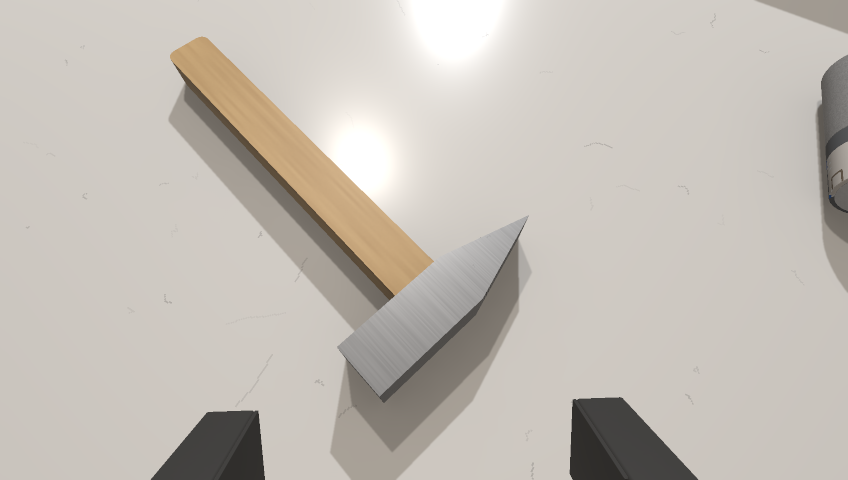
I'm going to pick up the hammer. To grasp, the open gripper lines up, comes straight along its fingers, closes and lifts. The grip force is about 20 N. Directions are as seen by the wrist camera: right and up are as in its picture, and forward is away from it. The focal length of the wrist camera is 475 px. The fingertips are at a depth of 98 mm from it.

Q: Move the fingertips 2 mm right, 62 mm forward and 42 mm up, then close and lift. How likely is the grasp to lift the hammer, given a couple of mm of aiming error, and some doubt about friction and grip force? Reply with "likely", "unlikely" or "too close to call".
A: too close to call

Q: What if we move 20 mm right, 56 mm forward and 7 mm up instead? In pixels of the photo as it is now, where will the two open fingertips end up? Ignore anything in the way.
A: [383, 350] and [579, 344]

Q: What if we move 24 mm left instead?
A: [143, 448] and [454, 436]

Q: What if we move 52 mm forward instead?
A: [318, 376] and [520, 369]
